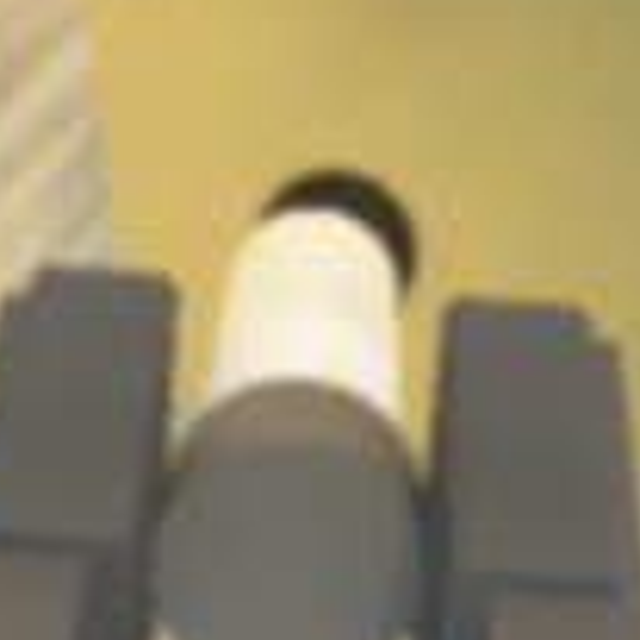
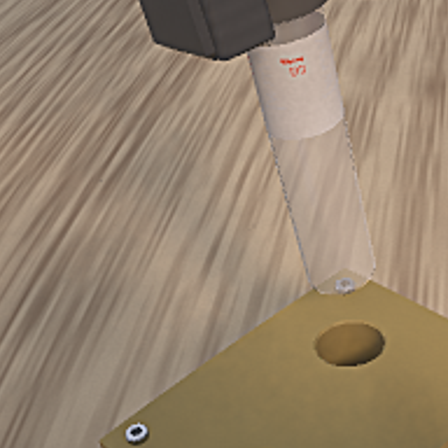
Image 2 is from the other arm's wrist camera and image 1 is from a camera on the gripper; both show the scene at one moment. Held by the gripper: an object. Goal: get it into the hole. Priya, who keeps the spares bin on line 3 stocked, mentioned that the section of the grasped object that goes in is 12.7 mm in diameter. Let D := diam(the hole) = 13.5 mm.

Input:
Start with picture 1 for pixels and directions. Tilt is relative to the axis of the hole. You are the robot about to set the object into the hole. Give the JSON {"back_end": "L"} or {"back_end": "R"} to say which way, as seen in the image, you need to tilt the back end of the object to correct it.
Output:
{"back_end": "L"}

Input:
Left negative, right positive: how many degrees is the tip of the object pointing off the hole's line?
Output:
-7°

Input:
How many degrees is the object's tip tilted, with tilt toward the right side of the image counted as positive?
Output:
-7°
